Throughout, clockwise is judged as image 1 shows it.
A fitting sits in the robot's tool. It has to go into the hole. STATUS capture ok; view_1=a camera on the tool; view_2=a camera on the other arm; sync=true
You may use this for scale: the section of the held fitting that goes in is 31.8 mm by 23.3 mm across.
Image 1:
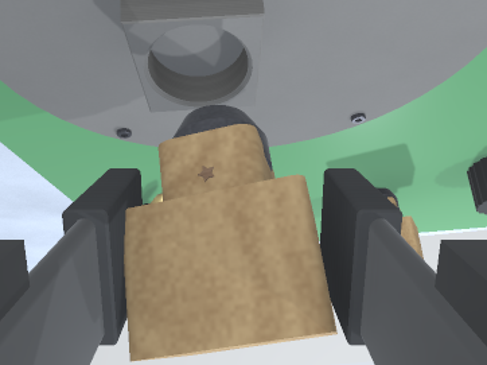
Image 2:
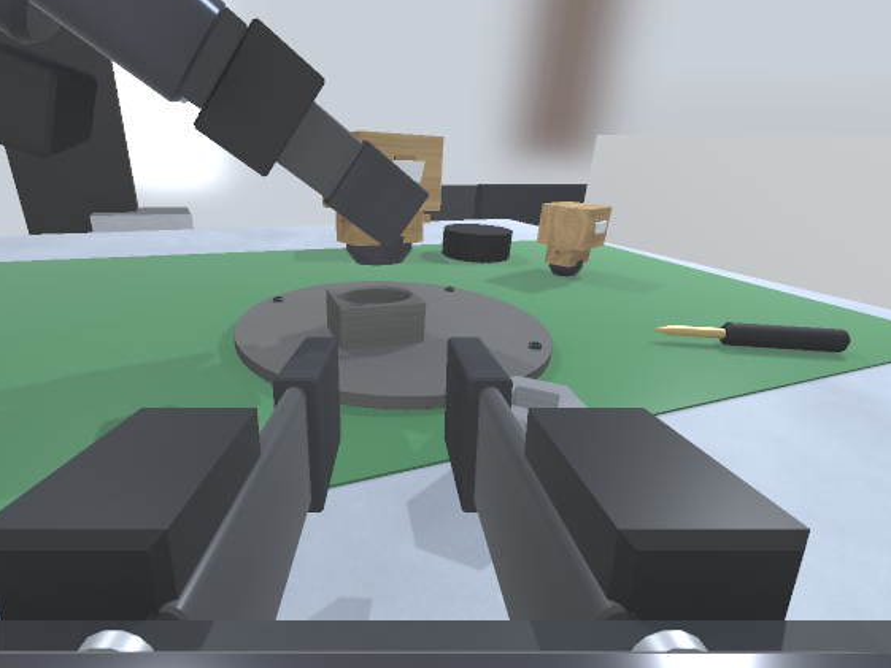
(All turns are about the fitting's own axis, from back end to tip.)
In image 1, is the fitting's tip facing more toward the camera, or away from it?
Away

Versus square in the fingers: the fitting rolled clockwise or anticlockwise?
Anticlockwise

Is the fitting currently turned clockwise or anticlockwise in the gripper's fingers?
Anticlockwise
